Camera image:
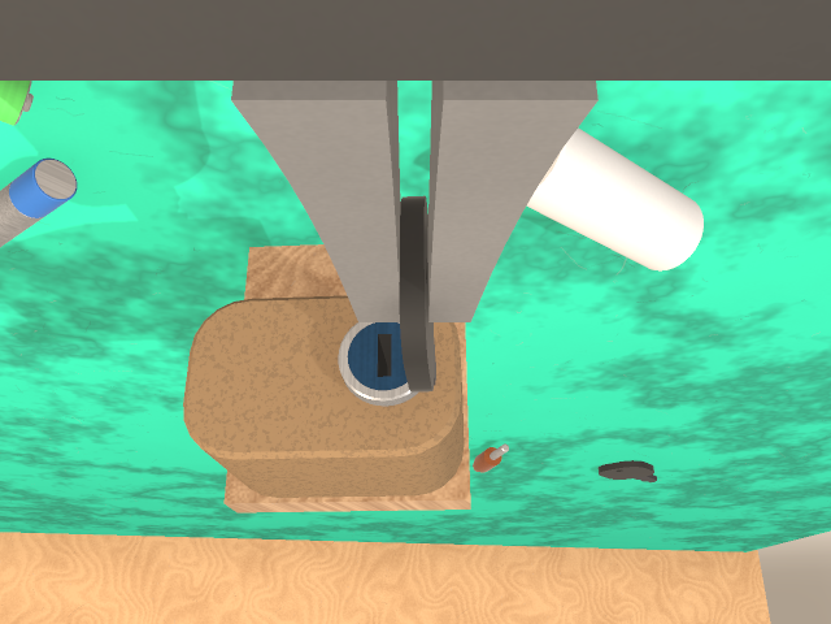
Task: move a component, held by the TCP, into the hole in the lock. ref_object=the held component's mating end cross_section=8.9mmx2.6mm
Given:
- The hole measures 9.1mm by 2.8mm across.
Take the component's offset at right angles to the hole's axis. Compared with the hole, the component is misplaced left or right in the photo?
Right
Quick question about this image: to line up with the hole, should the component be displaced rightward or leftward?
It should be displaced leftward.
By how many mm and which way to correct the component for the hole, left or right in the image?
8 mm left
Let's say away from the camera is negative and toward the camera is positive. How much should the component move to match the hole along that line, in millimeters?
-5 mm
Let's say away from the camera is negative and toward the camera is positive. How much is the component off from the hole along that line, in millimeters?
+5 mm
